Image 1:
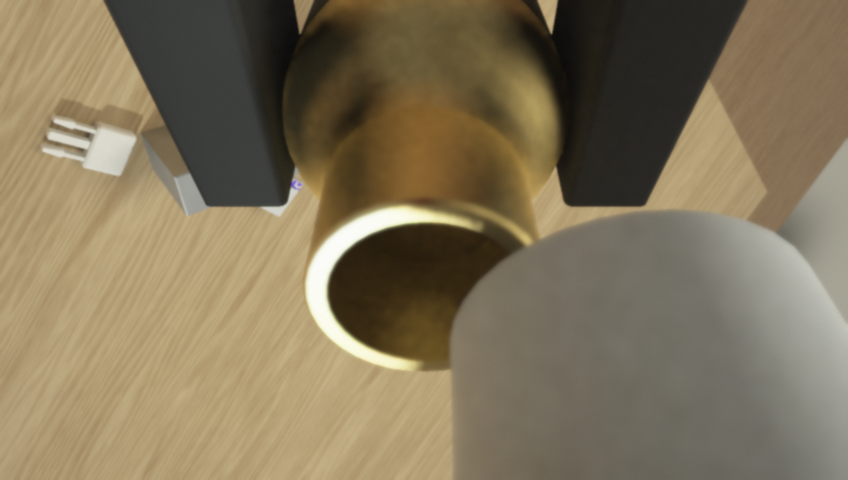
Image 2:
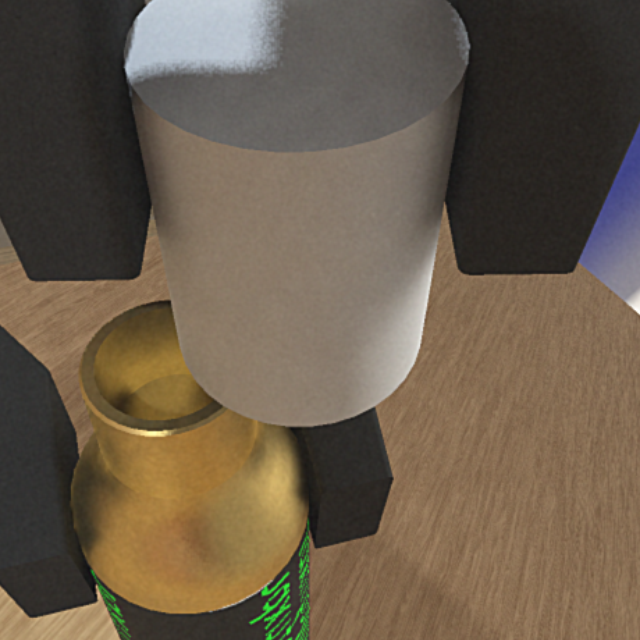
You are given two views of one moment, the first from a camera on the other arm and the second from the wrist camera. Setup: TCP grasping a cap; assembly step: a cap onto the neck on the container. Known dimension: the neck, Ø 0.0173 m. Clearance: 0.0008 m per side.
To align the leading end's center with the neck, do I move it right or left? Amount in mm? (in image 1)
Left, 13.1 mm

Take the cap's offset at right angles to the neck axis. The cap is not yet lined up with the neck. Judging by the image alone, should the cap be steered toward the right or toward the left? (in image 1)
Toward the left

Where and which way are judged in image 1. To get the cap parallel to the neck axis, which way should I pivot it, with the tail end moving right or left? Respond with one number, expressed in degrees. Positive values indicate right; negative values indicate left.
1

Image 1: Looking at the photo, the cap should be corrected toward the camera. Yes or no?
Yes

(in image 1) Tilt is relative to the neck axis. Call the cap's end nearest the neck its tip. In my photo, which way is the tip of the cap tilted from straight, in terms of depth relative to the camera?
Toward the camera
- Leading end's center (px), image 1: (624, 339)
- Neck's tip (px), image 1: (425, 298)
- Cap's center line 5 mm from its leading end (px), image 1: (643, 403)
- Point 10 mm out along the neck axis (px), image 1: (425, 424)
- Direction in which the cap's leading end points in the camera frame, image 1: [0.01, -0.68, 0.74]
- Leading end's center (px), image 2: (299, 324)
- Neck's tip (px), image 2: (164, 361)
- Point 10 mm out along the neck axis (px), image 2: (151, 292)
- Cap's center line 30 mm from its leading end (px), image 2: (295, 64)
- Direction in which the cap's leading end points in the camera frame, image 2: [0.03, 0.64, 0.77]
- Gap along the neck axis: 2.7 mm
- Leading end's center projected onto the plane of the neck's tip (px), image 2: (299, 341)
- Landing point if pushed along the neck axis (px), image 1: (615, 309)

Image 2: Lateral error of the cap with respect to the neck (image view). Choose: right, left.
Right

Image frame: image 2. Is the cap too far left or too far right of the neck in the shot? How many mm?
Right, 13.6 mm
